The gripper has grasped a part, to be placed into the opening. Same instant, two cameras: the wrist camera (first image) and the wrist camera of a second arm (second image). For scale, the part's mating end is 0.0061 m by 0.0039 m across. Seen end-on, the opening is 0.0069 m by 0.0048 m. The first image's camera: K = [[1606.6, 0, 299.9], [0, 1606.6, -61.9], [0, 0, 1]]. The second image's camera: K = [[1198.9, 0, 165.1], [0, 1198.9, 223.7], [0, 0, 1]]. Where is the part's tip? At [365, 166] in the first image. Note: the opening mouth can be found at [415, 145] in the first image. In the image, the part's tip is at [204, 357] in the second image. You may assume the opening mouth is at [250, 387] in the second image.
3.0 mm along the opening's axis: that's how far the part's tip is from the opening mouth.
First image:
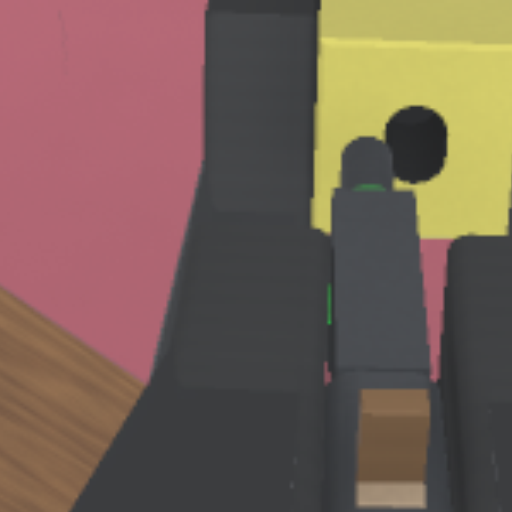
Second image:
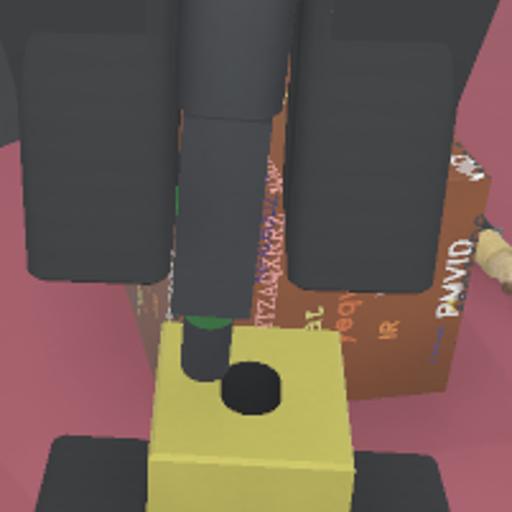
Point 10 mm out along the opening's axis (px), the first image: [420, 216]
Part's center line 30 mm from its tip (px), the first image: [382, 476]
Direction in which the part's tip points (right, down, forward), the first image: [0.00, -0.51, 0.86]
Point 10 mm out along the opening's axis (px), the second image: [258, 286]
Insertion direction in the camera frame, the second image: [-0.02, 0.86, 0.52]
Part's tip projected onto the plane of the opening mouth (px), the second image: [203, 386]
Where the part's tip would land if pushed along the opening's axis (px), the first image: [365, 145]
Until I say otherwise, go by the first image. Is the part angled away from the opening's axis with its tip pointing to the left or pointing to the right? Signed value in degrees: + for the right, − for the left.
-1
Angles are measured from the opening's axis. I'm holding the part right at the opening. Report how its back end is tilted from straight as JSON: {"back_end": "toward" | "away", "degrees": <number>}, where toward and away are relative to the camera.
{"back_end": "away", "degrees": 7}
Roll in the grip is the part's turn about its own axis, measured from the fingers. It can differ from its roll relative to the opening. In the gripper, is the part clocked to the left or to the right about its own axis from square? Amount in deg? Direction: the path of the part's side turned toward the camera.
0 degrees
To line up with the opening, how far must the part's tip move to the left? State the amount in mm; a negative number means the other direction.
-3.9
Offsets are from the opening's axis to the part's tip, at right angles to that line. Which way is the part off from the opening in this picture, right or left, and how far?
Left, 3.9 mm
